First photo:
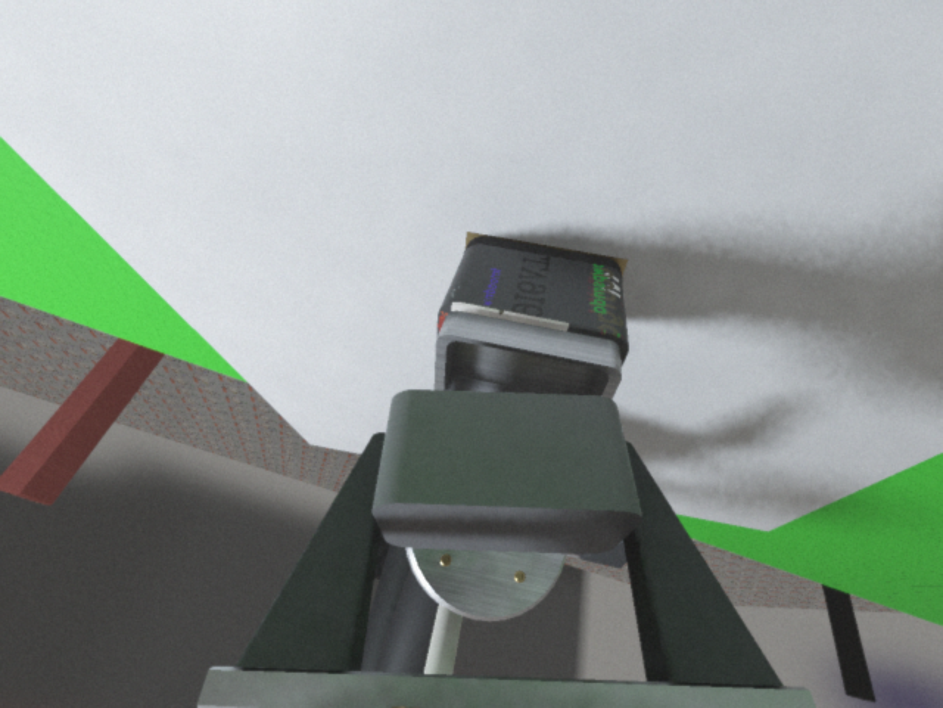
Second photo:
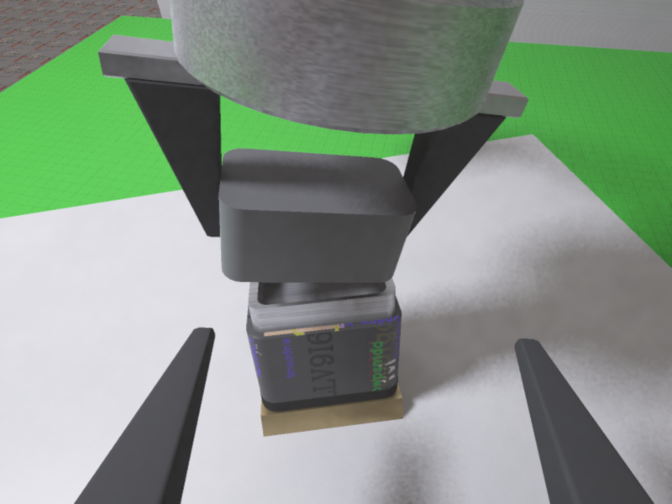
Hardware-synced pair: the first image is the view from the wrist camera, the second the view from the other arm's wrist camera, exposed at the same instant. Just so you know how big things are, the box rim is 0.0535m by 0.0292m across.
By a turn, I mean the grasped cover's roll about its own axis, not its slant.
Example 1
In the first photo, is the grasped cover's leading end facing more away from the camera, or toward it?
Away
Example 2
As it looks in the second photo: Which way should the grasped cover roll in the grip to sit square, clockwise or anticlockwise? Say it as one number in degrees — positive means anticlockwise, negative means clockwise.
0
